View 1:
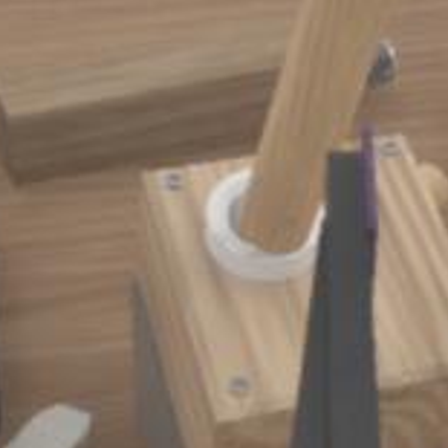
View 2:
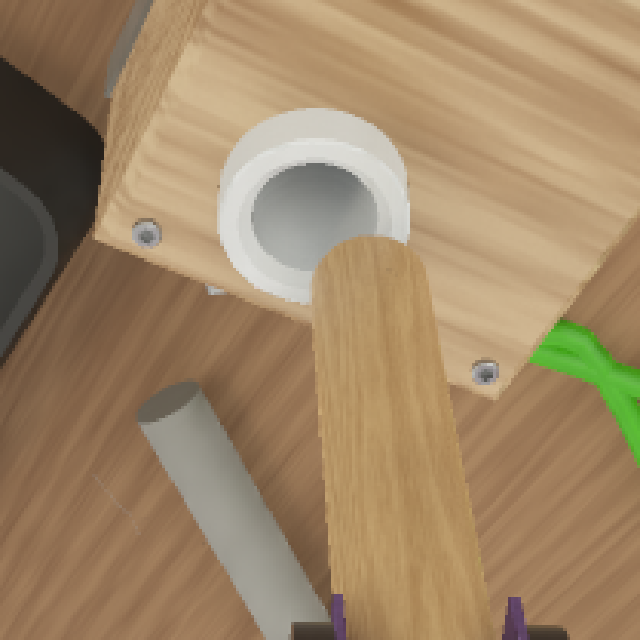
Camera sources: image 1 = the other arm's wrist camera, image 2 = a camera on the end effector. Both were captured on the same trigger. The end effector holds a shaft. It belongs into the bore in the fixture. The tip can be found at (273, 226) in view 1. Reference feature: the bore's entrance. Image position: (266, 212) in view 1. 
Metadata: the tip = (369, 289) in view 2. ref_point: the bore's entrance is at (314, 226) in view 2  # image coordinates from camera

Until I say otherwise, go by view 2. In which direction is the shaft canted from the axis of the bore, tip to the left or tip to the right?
Left
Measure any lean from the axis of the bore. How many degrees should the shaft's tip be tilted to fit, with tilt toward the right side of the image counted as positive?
2°
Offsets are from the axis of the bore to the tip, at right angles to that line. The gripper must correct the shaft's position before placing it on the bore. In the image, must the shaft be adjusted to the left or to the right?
To the left
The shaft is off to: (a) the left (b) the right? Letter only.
b
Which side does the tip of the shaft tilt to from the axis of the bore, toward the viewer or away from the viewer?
Away
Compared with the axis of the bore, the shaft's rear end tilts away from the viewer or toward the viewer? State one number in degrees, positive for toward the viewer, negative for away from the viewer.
+8
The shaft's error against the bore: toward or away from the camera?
Away
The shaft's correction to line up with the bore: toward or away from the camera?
Toward
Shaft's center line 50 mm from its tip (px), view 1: (338, 32)
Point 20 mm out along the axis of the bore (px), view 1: (276, 146)
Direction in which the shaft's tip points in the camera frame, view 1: [-0.26, 0.70, 0.66]
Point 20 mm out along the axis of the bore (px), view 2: (317, 327)
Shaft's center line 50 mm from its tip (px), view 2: (400, 529)
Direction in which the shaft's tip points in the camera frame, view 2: [-0.03, -0.64, 0.76]
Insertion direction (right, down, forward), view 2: [-0.01, -0.75, 0.66]
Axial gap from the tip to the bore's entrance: 6.0 mm
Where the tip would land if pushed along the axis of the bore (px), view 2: (367, 260)
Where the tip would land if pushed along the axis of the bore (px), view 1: (270, 245)
